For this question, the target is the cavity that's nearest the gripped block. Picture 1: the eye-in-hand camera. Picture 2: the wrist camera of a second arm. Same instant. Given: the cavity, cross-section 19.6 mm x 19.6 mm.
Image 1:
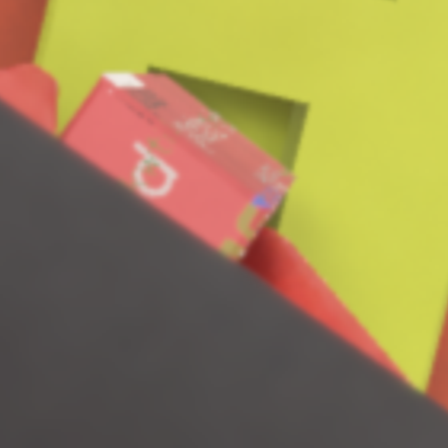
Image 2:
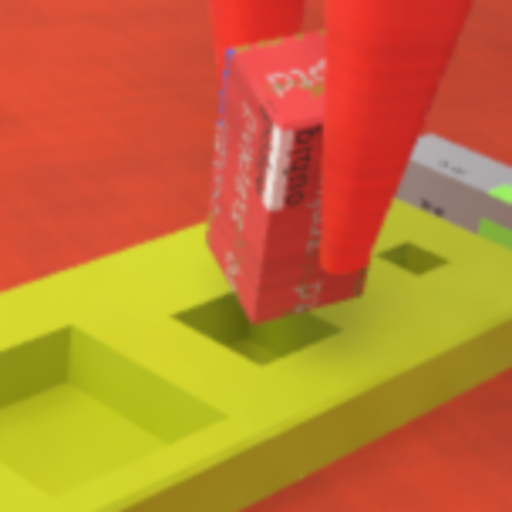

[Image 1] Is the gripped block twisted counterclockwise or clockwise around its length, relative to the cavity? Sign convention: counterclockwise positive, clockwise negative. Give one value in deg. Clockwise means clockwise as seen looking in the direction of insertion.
-21.6
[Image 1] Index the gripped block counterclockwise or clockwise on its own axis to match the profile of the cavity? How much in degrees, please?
21.6° counterclockwise
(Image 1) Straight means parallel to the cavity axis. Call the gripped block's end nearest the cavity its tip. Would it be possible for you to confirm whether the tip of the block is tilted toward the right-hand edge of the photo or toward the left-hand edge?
It is tilted toward the right-hand edge.
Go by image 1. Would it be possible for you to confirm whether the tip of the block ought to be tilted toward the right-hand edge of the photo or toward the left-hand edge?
It ought to be tilted toward the left-hand edge.
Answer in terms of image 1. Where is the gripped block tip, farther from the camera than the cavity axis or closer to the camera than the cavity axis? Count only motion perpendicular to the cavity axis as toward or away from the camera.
closer
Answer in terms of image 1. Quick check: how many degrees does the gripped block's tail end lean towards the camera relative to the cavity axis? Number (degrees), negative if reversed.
+18.4
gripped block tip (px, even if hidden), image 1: (182, 192)
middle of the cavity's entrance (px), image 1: (209, 163)
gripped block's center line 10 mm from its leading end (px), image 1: (169, 200)
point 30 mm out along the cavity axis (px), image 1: (222, 279)
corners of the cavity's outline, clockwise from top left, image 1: (148, 65), (310, 103), (270, 261), (109, 223)
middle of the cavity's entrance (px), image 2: (257, 323)
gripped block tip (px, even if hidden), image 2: (282, 272)
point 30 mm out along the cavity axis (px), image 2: (280, 146)
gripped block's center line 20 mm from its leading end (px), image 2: (297, 176)
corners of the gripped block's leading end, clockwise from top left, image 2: (211, 247), (308, 224), (355, 297), (255, 323)
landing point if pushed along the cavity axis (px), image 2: (274, 331)
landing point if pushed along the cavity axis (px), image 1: (180, 158)
